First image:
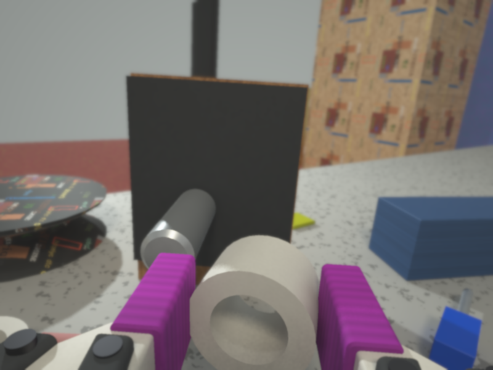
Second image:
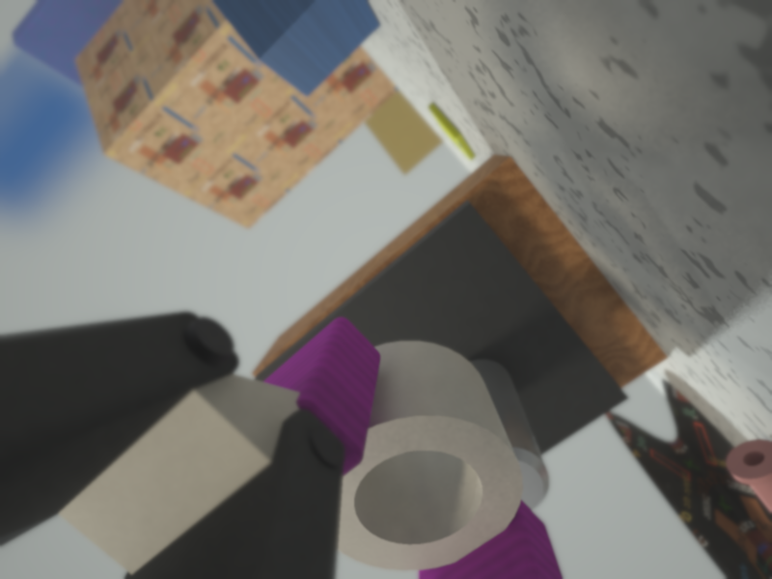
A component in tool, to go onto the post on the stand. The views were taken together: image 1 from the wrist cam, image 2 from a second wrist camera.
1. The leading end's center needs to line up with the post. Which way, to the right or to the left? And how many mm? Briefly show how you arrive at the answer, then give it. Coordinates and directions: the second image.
Leading end at [404, 413], post at [508, 489]
Gap along the axis ≈ 12.6 mm
Pushed straight on, it lands at [405, 383]
Its miss has a component of 87.1 px to the left
Scale that way ≈ 4.42 px/mm
Offset = 87.1 / 4.42 = 19.7 mm
=> right, 19.7 mm

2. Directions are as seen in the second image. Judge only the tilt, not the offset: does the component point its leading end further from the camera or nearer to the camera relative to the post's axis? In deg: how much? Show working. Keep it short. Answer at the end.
Leading end at [404, 413]
20 mm back along its center line: [417, 494]
If it were straight, that would be at [400, 479]
The difference has a component of 18.6 px further from the camera
At about 5.38 px/mm, that's 18.6 / 5.38 = 3.5 mm
Its rear end leans asin(3.5 / 20) = 10° that way, so its leading end points nearer to the camera
=> nearer, 10°

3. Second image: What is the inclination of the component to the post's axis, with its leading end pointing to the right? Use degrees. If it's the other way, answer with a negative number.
-6

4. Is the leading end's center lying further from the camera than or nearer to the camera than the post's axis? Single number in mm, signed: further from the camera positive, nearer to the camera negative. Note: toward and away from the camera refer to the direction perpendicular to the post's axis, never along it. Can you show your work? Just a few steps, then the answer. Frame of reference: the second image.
The second image: leading end at [404, 413], post at [508, 489]
The first image: leading end at [265, 284], post at [165, 257]
Let g be the gap along the axis, d the offset away from the second image's camera, and s the offset to the right in the second image
s ≈ -19.7 mm
In the second image it looks -17.0 mm out along the axis: 0.63 g + 0.77 d + 0.1 s = -17.0
In the first image it looks 31.0 mm across the axis (right is positive): -1.0 d - 0.06 s = 31.0
Solving: g = 12.6 mm, d = -29.8 mm
=> -29.8

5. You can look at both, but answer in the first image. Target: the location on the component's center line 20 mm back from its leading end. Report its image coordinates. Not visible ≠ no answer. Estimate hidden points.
[249, 327]

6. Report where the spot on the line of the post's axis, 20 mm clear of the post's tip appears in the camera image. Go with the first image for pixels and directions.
[145, 290]

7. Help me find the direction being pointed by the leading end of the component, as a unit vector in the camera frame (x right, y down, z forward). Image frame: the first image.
[0.27, -0.26, 0.93]

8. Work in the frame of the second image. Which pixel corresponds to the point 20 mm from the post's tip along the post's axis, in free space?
[526, 557]

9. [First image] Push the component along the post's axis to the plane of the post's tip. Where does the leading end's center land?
[265, 263]
